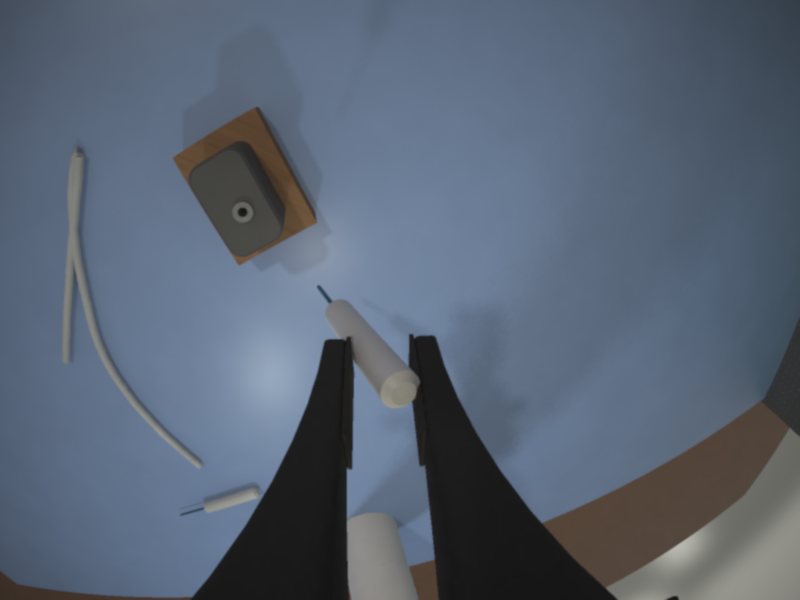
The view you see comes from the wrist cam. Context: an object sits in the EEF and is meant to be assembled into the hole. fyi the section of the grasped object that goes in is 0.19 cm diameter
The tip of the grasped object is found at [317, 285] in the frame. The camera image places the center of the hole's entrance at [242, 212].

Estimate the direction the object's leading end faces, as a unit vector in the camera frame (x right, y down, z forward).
[-0.40, -0.31, 0.86]

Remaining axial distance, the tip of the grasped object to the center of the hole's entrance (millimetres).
7.8 mm

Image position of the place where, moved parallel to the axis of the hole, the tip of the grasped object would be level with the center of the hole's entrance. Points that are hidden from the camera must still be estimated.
[316, 278]

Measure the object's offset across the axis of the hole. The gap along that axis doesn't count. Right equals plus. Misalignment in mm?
35.7 mm

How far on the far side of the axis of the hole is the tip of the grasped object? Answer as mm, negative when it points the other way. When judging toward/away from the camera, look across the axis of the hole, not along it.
26.6

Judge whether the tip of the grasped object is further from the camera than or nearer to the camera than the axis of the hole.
further

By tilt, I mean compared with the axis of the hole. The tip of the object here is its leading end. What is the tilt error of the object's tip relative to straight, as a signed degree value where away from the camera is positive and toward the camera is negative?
+9°

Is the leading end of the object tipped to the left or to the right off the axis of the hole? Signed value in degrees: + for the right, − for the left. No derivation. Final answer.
-9

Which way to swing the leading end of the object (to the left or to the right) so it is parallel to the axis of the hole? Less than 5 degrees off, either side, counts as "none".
right
